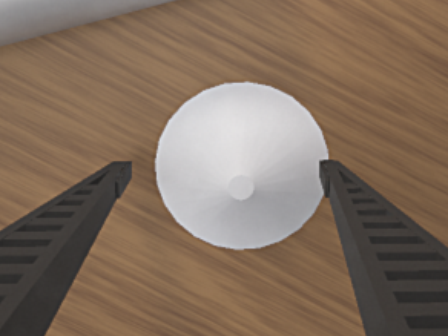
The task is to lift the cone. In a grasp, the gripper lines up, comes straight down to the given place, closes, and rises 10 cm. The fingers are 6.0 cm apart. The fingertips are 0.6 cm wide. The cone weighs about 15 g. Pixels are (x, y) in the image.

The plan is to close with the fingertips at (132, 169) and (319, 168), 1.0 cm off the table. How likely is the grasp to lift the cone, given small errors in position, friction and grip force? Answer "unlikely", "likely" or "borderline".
unlikely
